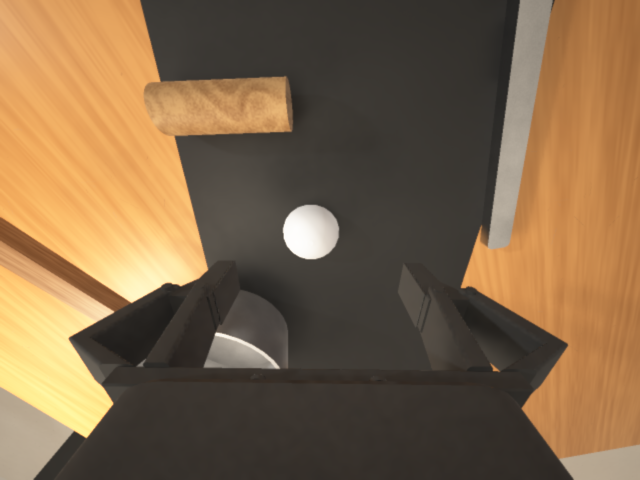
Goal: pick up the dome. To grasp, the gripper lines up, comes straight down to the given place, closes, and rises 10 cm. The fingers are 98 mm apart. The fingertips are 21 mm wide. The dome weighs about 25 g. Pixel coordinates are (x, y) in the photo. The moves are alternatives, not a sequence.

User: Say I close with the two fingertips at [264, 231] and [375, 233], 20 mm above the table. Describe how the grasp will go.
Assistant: It slips out of the fingers as they lift.

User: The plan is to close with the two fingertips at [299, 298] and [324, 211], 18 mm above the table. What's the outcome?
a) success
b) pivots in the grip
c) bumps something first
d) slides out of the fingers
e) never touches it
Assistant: c
